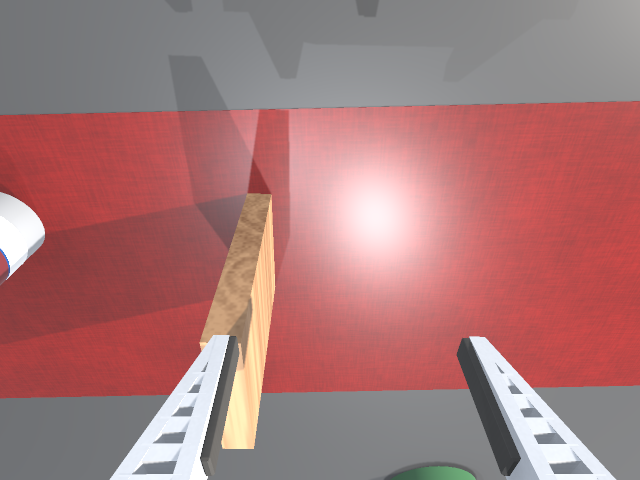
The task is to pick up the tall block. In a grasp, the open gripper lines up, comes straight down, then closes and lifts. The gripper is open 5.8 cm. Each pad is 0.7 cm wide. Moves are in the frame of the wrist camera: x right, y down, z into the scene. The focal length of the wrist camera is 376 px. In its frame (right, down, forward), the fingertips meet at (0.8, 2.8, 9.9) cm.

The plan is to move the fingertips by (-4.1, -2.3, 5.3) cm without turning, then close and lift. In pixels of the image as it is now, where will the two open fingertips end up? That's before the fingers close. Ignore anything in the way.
(164, 250) and (308, 252)

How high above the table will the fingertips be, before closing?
4.8 cm

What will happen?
It's held firmly, and lifts cleanly.

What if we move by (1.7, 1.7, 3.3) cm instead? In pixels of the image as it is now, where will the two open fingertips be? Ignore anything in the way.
(309, 366) and (474, 367)

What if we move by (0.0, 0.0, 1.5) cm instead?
(249, 330) and (440, 331)

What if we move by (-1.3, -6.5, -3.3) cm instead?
(126, 26) and (455, 34)

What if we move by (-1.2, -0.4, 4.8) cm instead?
(235, 299) and (383, 300)

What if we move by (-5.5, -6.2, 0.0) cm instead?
(28, 109) and (250, 113)

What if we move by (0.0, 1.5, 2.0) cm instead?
(252, 374) and (434, 374)

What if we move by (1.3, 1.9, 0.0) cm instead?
(286, 417) and (505, 418)
